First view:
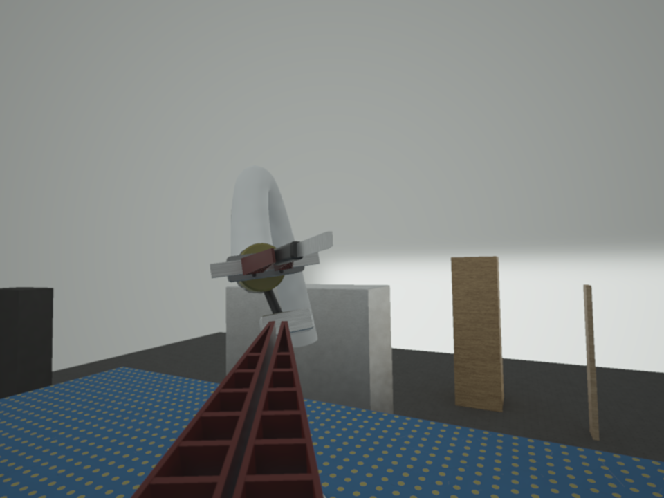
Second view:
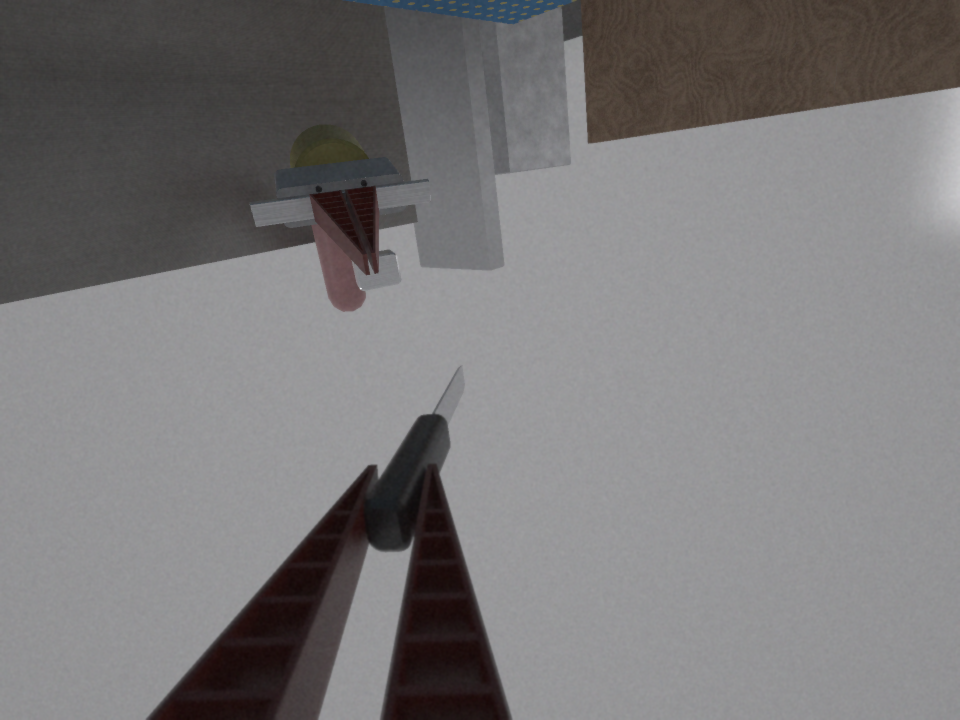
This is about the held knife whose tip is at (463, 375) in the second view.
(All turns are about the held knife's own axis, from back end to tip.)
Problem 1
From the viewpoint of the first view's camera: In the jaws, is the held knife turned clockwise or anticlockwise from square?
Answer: Clockwise
